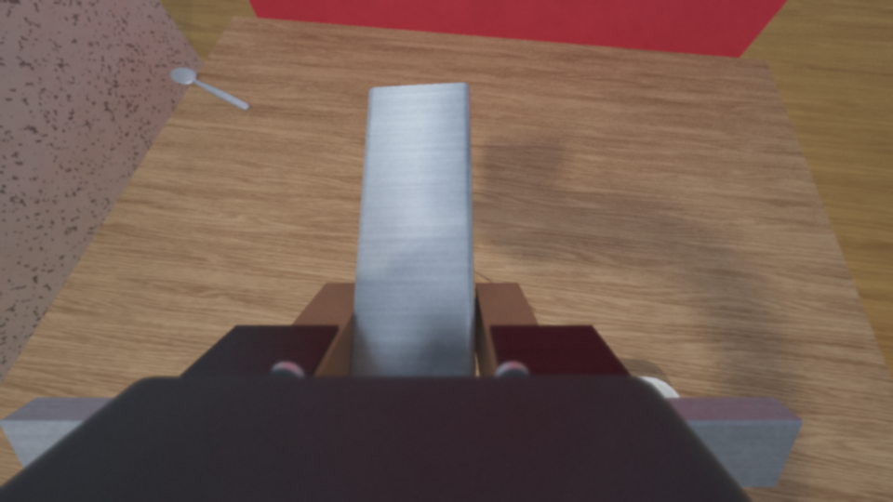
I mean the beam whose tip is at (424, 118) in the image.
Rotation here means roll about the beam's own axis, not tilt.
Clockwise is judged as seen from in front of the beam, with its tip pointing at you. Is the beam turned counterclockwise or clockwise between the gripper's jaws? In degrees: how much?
clockwise, 4°

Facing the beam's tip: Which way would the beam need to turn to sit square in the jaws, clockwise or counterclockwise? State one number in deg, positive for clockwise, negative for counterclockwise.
-4

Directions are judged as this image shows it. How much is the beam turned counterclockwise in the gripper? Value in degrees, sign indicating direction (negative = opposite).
+4
